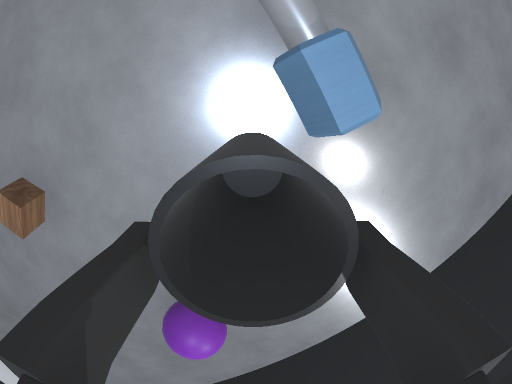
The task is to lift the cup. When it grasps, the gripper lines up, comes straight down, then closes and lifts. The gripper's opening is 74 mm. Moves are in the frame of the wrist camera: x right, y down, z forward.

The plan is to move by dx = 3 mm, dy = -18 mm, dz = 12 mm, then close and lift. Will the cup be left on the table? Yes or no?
No

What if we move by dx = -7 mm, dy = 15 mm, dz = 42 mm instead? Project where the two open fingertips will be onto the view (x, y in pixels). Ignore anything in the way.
(177, 256) and (305, 256)

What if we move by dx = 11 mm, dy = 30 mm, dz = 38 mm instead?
(206, 284) and (334, 281)
